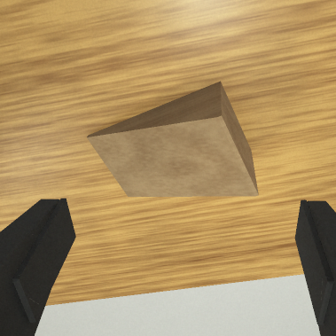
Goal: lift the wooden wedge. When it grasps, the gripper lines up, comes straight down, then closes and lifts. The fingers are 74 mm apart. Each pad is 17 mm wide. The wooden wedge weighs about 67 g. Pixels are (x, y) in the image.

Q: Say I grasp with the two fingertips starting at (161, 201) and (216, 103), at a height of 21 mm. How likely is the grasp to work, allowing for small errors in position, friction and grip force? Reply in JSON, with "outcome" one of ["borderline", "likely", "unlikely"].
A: {"outcome": "unlikely"}
